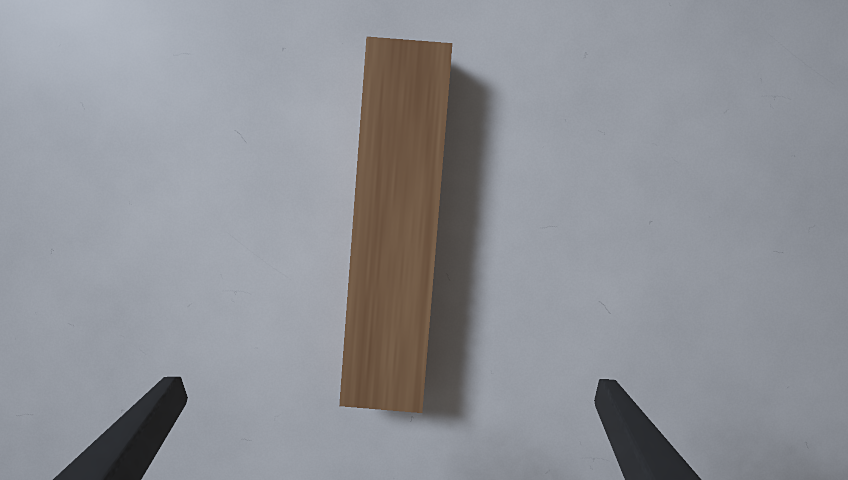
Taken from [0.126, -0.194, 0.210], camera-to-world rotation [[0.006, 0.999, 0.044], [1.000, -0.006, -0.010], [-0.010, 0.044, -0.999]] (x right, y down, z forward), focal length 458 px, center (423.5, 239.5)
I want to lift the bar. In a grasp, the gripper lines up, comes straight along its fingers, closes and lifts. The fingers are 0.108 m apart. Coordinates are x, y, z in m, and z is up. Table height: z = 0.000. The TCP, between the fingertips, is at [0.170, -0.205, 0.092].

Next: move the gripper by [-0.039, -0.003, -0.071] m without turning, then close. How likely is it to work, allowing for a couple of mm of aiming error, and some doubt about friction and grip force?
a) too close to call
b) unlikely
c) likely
a
